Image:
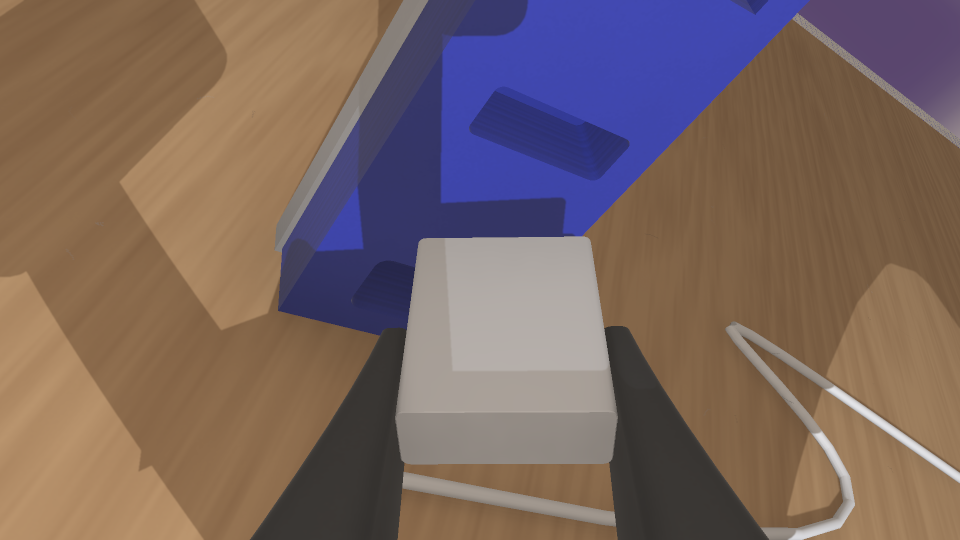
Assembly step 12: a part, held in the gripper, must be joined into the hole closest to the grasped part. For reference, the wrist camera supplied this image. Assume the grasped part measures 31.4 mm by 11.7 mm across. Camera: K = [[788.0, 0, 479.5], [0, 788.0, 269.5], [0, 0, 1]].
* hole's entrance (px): [551, 136]
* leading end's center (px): [504, 262]
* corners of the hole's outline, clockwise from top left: [499, 83], [633, 142], [595, 182], [465, 131]
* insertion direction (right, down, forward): [-0.11, -0.77, 0.63]
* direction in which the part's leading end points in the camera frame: [0.02, -0.62, 0.78]
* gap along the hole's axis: 24.0 mm
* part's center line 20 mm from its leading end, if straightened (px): [519, 352]

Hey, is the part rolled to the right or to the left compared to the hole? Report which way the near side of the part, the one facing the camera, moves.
left

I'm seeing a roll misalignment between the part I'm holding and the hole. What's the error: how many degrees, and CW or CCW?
32.1° CCW

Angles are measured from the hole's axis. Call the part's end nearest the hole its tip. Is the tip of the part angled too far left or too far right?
Too far right

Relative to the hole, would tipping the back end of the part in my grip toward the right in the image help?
Yes

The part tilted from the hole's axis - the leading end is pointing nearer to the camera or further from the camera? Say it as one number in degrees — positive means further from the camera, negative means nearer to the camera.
13.3

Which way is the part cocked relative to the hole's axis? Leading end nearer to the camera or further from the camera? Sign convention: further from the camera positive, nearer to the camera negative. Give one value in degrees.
13.3

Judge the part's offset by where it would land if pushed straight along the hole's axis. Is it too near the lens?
No

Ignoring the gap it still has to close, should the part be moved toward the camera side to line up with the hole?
Yes
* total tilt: 14.0°
